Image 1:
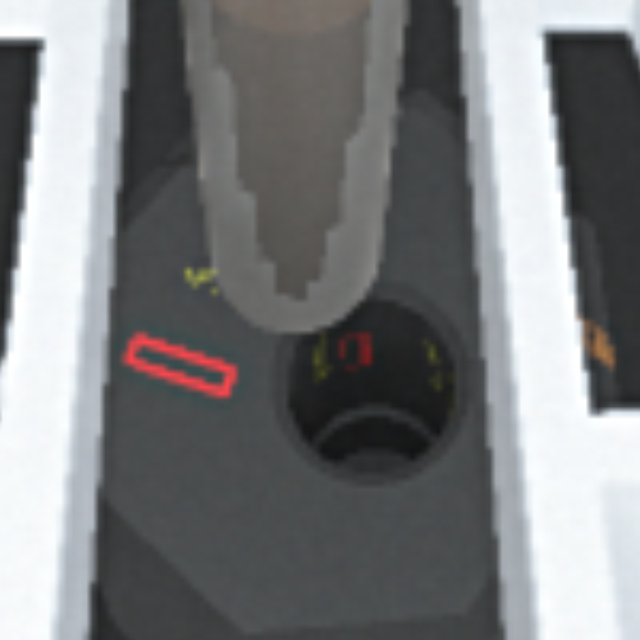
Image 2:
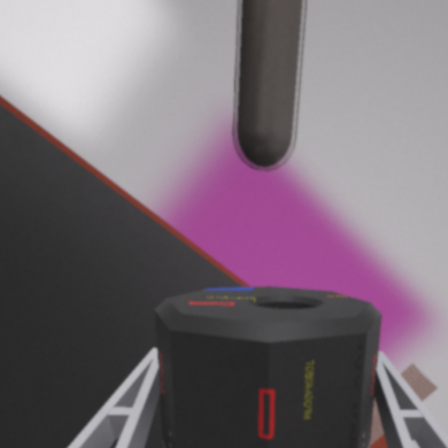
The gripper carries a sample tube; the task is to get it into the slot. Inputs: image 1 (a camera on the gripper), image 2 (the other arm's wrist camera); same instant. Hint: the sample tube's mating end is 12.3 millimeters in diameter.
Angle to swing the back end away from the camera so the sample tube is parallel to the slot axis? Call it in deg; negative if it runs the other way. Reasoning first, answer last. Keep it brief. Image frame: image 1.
If it were straight, the sample tube would be seen about 18° from end-on
It's seen about 15° from end-on
Its back end leans 18 - 15 = 3° toward the camera, so its tip points away from the camera
Answer: 3
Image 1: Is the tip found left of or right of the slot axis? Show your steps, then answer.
Tip at [295, 265], slot at [371, 379]
Gap along the axis ≈ 25.8 mm
Pushed straight in, it lands at [307, 369]
Its miss has a component of 62.9 px left
Scale that way ≈ 12.26 px/mm
Offset = 62.9 / 12.26 = 5.1 mm
Answer: left
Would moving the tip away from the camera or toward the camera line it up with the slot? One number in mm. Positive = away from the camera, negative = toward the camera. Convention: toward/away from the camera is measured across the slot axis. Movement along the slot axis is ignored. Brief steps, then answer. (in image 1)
Image 1: tip at [295, 265], slot at [371, 379]
Image 2: tip at [262, 170], slot at [285, 301]
Let g be the gap along the axis, d the offset away from image 1's camera, and s the offset to the right in image 1
s ≈ -5.1 mm
In image 1 it looks 8.0 mm out along the axis: 0.27 g + 0.96 d + 0.04 s = 8.0
In image 2 it looks 25.2 mm out along the axis: 0.98 g + 0.16 d + 0.07 s = 25.2
Solving: g = 25.9 mm, d = 1.3 mm
Answer: -1.3
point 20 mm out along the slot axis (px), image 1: [367, 301]
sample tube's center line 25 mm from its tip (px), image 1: [294, 156]
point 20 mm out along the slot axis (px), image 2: [288, 203]
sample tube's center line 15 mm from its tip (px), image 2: [267, 82]
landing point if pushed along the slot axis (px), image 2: [261, 301]
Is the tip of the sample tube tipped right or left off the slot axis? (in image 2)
left
